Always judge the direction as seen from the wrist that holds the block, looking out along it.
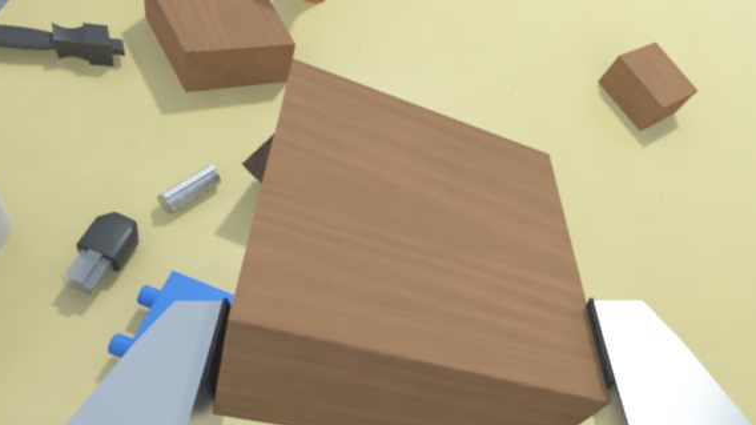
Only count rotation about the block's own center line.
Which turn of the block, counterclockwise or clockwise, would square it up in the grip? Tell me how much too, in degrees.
21° counterclockwise
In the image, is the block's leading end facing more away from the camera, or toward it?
Away
